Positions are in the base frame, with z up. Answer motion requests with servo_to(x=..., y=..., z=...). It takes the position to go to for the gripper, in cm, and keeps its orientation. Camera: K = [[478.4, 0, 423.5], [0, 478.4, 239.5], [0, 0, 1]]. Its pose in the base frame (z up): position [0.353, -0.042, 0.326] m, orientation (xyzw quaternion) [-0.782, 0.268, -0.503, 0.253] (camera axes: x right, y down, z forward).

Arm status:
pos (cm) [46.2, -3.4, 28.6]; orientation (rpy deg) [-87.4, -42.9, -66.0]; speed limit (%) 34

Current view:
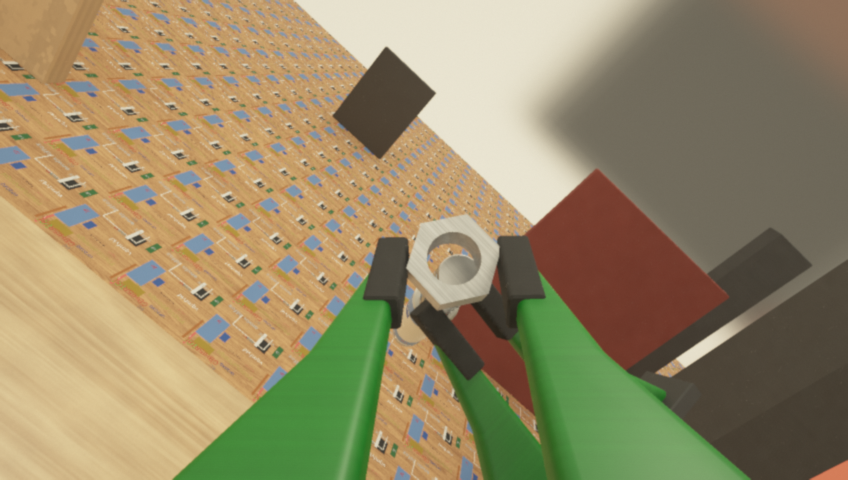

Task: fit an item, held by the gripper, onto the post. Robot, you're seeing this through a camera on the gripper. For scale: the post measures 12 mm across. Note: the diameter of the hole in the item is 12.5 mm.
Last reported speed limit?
34%
